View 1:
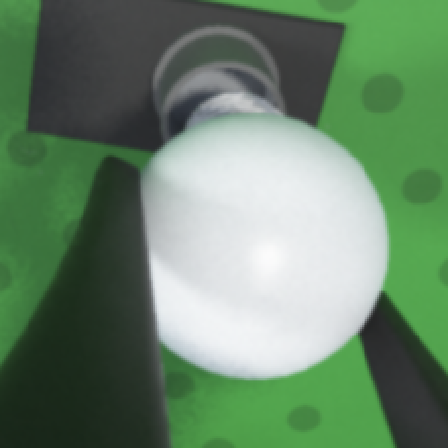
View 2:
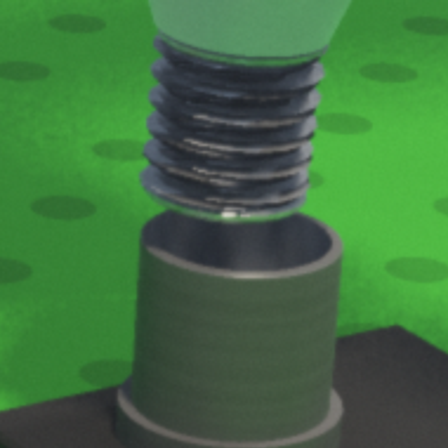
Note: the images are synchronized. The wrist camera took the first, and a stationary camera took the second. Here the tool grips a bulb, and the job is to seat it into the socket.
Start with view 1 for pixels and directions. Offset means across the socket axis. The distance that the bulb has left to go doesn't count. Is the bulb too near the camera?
No

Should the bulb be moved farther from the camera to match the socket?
No

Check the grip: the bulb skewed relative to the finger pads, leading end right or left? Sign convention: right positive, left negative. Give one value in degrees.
5

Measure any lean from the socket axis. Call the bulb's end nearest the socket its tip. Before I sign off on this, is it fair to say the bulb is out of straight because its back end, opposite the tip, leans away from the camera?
No

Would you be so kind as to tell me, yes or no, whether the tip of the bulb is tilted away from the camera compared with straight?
Yes

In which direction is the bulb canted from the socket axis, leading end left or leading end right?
right

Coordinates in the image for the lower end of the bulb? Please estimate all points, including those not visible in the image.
x=234, y=140

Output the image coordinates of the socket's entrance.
x=223, y=122

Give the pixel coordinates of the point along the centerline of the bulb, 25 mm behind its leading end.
x=240, y=180

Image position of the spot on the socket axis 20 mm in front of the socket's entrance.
x=230, y=152

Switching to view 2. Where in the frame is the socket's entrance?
x=241, y=237

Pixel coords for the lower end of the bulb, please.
x=222, y=194

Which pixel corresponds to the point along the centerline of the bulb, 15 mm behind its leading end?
x=233, y=99

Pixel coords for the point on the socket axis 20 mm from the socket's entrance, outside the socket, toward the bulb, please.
x=250, y=111

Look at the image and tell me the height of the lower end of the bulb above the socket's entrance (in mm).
6.6 mm

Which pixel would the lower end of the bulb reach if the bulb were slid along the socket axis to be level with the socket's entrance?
x=220, y=236

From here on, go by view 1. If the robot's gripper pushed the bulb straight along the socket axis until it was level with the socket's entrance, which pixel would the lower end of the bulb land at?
x=232, y=130
